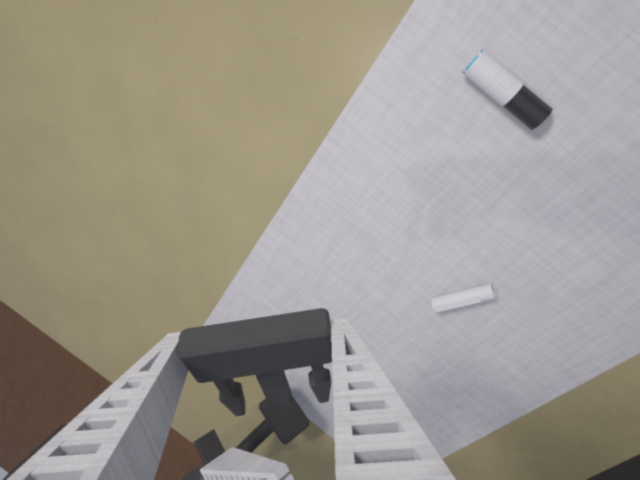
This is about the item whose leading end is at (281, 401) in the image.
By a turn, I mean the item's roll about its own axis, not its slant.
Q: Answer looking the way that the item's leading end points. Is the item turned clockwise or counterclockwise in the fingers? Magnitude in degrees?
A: counterclockwise, 5 degrees
